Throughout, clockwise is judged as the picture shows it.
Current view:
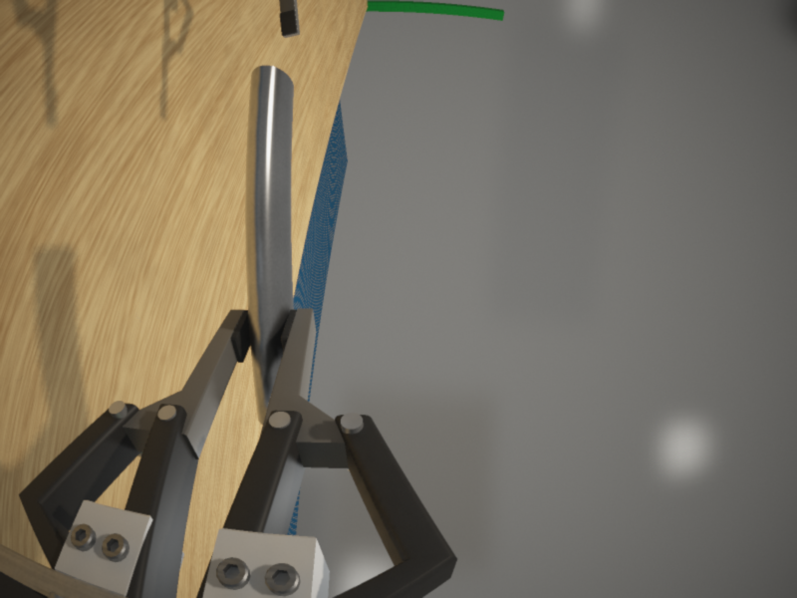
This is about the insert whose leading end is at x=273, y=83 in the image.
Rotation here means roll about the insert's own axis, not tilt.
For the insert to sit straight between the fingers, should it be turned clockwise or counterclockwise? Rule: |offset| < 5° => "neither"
neither
